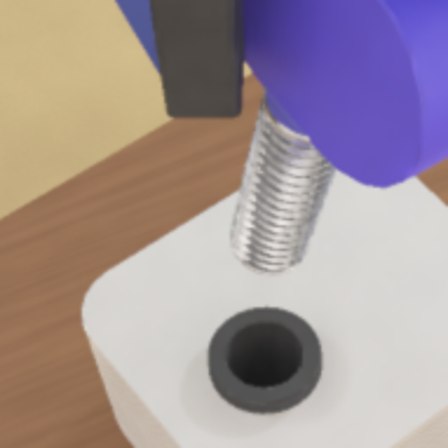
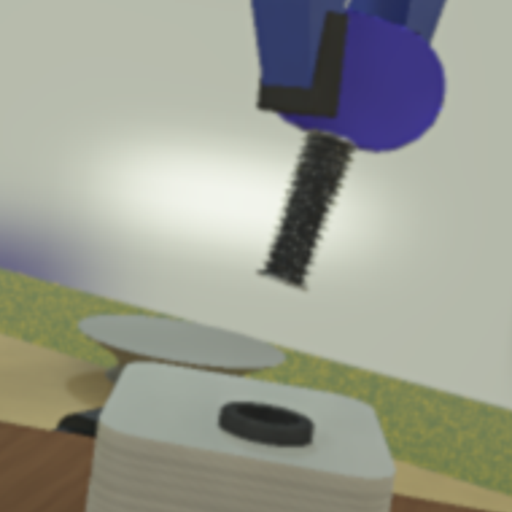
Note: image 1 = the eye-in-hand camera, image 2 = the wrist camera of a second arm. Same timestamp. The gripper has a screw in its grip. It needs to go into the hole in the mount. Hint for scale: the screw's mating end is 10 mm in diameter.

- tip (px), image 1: (268, 243)
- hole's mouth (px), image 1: (264, 353)
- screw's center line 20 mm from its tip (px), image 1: (298, 143)
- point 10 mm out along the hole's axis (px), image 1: (261, 314)
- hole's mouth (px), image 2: (267, 414)
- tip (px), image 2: (281, 282)
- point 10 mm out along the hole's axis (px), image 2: (276, 357)
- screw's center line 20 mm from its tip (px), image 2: (319, 173)
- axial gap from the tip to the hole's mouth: 22 mm
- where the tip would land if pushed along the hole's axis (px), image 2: (262, 410)
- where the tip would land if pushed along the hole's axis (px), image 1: (274, 339)

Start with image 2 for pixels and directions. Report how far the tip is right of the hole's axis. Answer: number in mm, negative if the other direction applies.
-1

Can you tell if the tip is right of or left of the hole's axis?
left

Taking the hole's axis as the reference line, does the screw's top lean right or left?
right

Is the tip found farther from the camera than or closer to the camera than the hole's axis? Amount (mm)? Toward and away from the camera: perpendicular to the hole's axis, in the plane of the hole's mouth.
2 mm farther

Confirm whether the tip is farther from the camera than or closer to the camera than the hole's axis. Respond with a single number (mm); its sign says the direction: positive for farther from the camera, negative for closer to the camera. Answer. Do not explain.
2

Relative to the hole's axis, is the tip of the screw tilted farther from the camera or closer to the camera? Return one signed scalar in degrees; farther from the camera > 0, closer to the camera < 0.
-7

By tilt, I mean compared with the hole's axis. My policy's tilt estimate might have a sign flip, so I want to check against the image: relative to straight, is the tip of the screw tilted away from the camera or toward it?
The tip is tilted toward the camera.
